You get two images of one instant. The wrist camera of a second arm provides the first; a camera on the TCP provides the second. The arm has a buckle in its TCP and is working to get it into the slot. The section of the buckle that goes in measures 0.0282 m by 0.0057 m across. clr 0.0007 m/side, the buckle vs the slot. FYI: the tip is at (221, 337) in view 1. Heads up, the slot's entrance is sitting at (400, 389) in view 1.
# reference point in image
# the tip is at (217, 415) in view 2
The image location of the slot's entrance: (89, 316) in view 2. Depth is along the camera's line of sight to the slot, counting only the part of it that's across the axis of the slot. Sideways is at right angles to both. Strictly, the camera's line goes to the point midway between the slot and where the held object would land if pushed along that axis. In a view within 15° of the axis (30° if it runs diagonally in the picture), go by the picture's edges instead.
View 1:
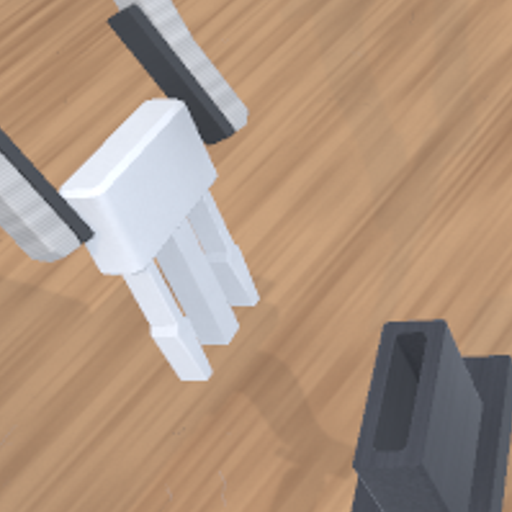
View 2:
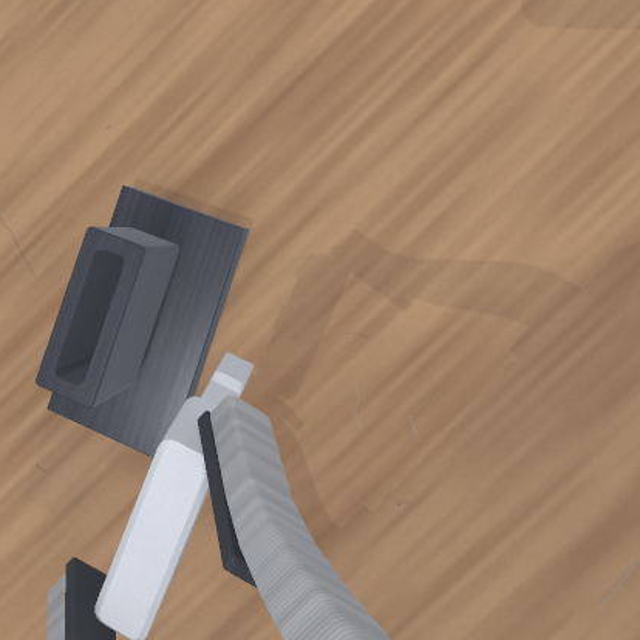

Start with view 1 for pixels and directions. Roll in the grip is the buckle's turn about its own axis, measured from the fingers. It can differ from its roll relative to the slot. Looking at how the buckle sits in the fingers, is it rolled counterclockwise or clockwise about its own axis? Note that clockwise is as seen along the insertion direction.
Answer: counterclockwise

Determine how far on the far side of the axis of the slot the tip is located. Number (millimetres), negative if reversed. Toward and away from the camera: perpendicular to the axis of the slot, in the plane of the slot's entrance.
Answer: 24.5

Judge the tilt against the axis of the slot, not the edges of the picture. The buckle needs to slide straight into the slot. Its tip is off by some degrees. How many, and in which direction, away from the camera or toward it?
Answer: 12 degrees, toward the camera.

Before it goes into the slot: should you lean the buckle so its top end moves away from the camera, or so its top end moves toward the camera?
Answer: toward

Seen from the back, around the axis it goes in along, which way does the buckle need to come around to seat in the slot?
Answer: Counterclockwise

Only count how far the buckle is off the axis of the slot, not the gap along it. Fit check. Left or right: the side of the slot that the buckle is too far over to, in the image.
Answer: Left

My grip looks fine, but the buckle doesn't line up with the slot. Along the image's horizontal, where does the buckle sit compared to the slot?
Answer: To the left of it.
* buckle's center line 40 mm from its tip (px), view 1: (139, 176)
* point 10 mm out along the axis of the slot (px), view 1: (387, 363)
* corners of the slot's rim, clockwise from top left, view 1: (396, 333), (428, 331), (406, 450), (371, 452)
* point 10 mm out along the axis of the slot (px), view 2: (75, 320)
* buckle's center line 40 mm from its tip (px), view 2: (163, 519)
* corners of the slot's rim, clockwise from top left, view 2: (96, 246), (126, 257), (82, 388), (53, 375)
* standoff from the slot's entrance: 14.3 mm
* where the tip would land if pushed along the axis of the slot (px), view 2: (228, 403)
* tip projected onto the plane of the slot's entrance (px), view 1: (249, 375)

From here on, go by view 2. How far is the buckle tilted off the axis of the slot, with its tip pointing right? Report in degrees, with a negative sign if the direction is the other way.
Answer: 3

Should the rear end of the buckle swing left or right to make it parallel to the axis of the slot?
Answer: right
